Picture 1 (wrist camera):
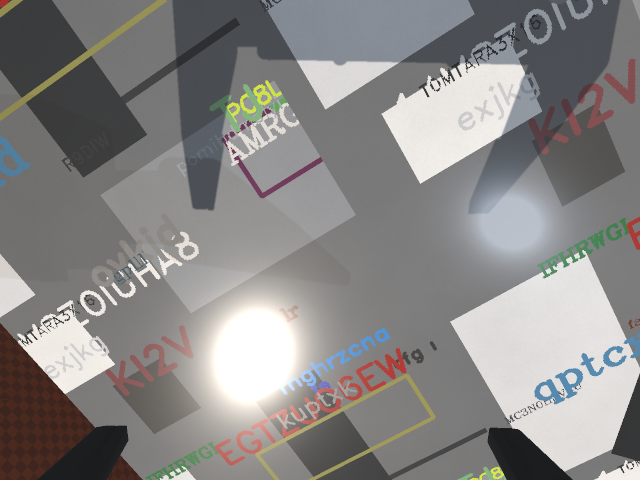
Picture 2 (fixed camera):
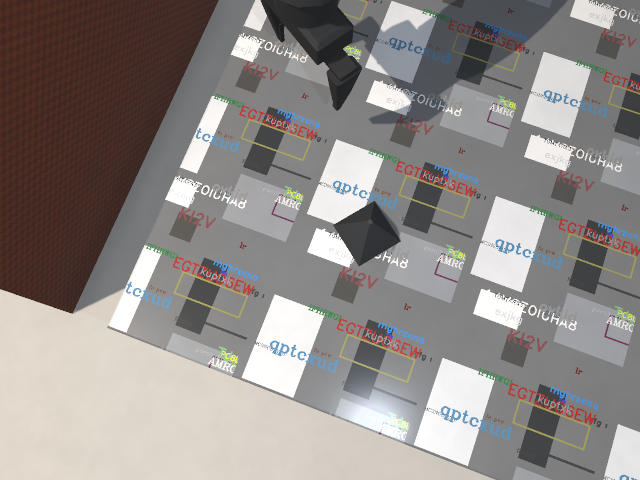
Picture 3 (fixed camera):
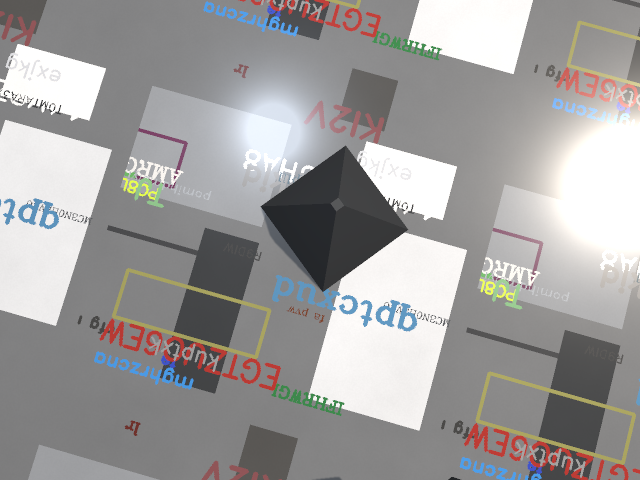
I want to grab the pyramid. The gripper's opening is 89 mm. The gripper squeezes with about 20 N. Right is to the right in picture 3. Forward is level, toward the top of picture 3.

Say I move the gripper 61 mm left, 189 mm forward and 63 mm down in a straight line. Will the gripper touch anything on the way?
Yes
